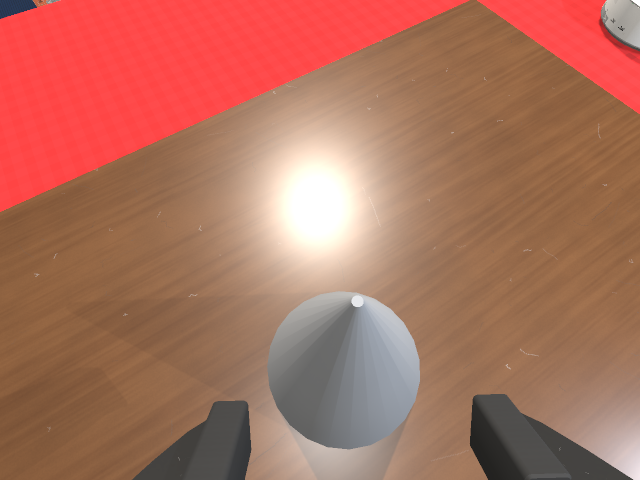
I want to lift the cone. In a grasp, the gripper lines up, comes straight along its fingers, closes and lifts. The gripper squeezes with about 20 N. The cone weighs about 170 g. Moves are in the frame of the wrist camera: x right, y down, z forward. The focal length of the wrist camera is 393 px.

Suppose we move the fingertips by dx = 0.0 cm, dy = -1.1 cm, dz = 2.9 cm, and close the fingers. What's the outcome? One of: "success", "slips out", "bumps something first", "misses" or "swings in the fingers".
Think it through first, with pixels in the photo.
Open fingertips: (265, 353) and (437, 349)
Their height above the table: 8.7 cm
Way in: clear.
Between the pads: nothing. They close 0.2 cm short of it.
Answer: misses

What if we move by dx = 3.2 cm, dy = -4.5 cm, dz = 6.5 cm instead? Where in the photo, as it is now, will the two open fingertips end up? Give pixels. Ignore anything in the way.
(352, 249) and (487, 245)

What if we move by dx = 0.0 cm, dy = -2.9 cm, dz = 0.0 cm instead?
(250, 314) and (470, 309)
